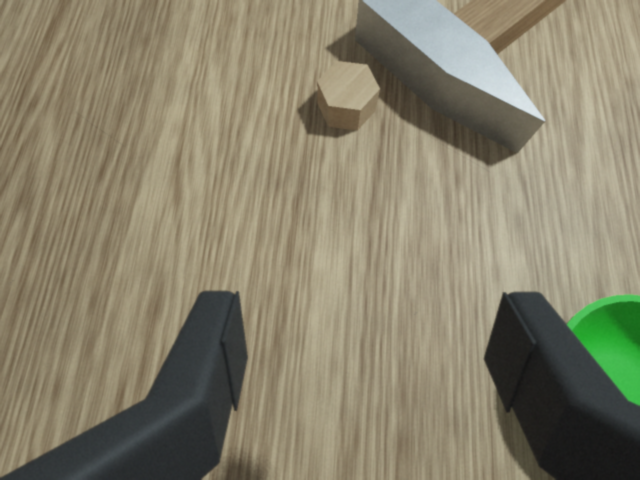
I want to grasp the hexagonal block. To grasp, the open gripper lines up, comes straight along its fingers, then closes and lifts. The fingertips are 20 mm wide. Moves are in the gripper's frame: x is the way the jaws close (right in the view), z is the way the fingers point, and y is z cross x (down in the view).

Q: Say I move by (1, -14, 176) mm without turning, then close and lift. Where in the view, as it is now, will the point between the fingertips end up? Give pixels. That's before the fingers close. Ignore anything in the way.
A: (343, 92)

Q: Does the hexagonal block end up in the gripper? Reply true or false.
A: true

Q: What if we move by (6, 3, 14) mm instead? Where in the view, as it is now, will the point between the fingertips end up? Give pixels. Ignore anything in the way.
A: (384, 296)

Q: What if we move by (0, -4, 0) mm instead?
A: (368, 313)
